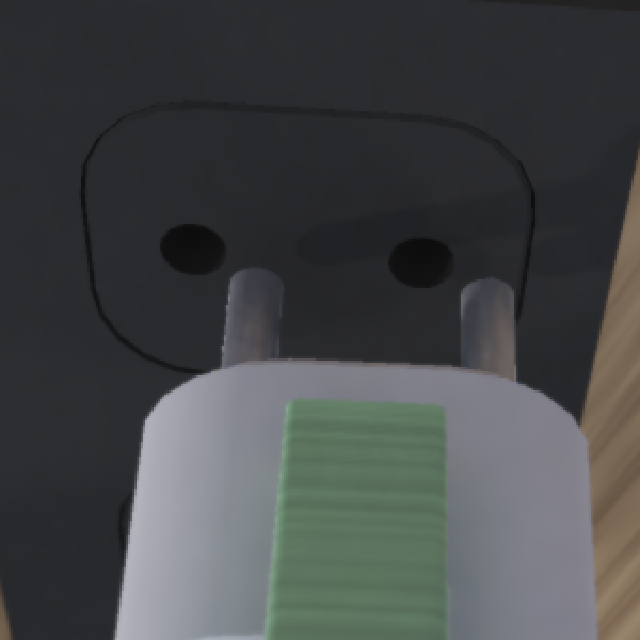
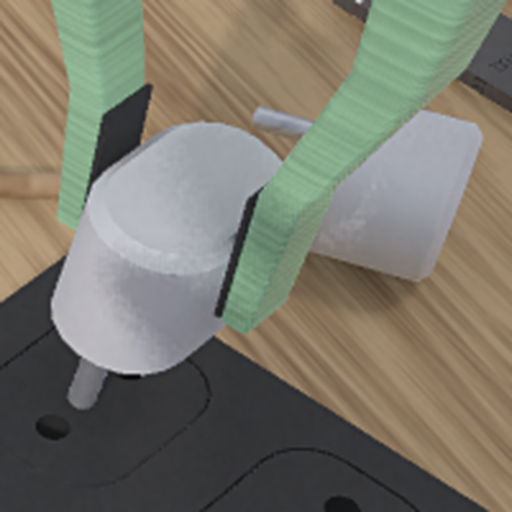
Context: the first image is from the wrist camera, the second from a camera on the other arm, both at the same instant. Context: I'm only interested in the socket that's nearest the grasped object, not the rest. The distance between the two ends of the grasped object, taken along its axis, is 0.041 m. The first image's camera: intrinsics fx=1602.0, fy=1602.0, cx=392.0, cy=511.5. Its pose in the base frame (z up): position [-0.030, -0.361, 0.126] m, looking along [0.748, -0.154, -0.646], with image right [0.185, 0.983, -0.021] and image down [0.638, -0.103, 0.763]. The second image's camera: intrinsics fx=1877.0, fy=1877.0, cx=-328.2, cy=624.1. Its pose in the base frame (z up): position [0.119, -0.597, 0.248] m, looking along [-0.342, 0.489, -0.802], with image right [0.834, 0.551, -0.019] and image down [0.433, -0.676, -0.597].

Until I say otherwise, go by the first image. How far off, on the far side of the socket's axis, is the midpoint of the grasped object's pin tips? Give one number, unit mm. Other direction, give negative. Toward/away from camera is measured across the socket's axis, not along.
0.4
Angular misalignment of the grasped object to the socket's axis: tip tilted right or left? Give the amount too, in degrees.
0°
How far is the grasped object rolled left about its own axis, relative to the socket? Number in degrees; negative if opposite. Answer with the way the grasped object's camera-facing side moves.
1
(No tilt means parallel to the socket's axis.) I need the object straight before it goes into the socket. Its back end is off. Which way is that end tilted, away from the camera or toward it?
Away from the camera.
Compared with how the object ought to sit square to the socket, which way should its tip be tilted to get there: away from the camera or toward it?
Away from the camera
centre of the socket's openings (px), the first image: (307, 256)
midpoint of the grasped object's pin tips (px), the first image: (372, 286)
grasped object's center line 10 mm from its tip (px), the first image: (368, 382)
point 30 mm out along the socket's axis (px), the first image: (284, 535)
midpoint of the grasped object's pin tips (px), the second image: (118, 370)
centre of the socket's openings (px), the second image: (91, 397)
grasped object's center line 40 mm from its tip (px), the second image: (192, 192)
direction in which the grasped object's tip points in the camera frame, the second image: [-0.07, 0.52, 0.85]
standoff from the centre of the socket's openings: 2.7 mm
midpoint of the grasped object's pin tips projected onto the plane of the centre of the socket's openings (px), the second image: (115, 381)
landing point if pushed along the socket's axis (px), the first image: (373, 264)
